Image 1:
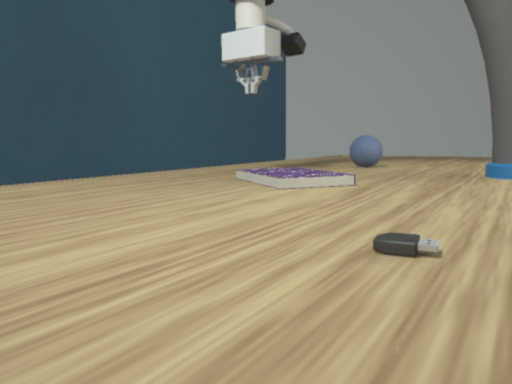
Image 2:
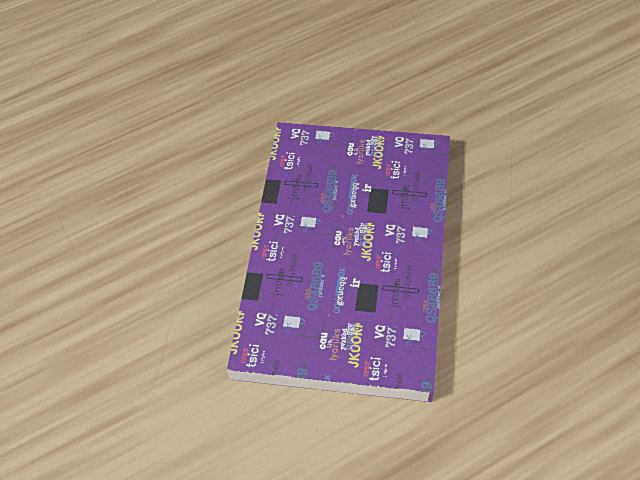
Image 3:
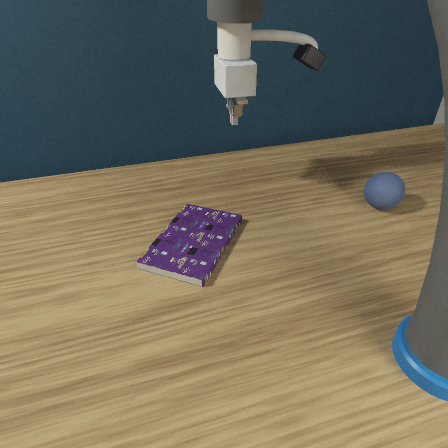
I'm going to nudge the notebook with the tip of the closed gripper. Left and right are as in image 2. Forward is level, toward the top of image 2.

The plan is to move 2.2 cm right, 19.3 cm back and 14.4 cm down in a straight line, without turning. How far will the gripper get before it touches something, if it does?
About 19.7 cm
